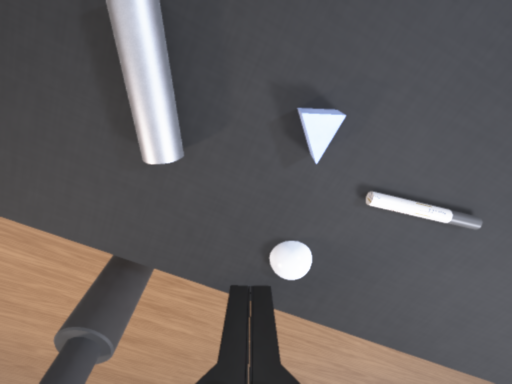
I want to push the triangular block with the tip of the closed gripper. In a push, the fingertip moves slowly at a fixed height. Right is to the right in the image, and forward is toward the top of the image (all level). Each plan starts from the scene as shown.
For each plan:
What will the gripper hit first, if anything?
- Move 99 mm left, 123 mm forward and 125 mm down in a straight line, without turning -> Nothing
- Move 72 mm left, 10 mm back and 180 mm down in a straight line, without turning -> Nothing
